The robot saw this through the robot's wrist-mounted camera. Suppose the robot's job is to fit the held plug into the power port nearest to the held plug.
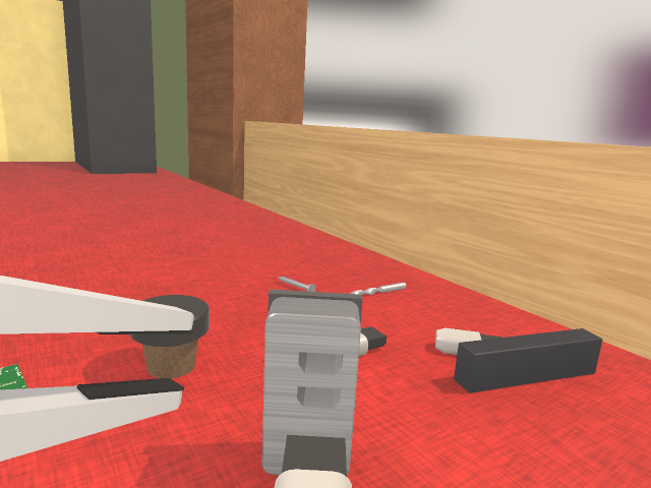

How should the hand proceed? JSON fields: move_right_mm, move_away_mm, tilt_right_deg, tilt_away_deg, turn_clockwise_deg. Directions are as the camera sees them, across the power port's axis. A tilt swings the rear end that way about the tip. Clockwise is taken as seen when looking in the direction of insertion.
{"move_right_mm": 0.0, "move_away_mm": 0.0, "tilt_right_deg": 0, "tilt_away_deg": 0, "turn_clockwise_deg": 0}
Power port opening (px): (320, 363)
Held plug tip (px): (315, 448)
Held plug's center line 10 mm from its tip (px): (314, 473)
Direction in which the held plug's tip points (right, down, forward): [0.01, -0.25, 0.97]
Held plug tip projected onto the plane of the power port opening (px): (320, 363)
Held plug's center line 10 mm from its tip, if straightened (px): (314, 473)
